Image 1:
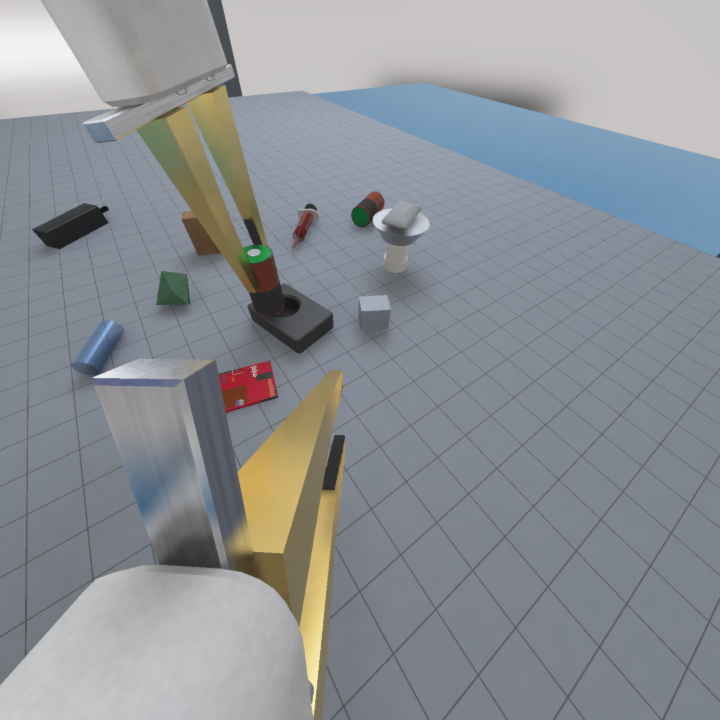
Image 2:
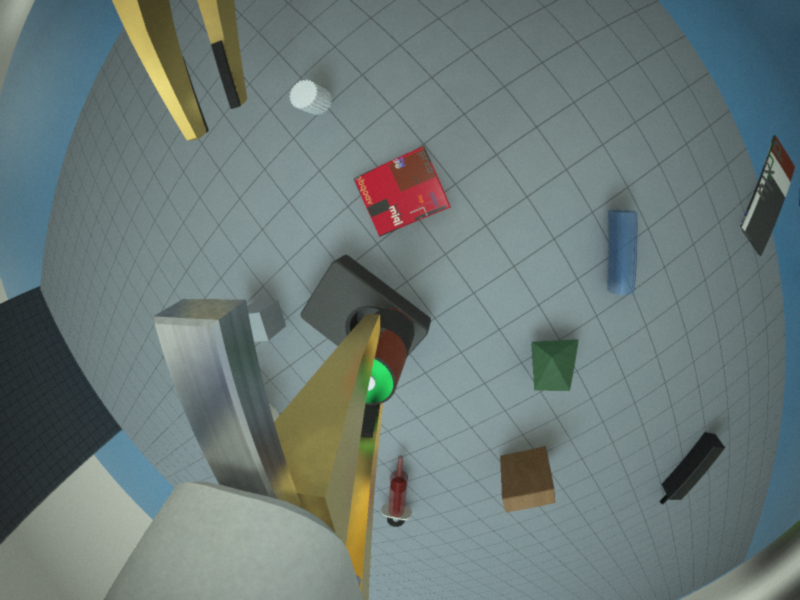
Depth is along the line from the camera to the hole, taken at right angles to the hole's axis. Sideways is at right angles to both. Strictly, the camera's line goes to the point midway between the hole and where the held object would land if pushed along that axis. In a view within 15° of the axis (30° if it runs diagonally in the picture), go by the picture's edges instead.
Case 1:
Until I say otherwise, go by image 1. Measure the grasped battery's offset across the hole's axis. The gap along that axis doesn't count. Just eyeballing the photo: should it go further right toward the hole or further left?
It should go further right.
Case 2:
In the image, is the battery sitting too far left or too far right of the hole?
Left
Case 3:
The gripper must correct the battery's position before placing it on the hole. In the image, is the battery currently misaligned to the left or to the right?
To the left
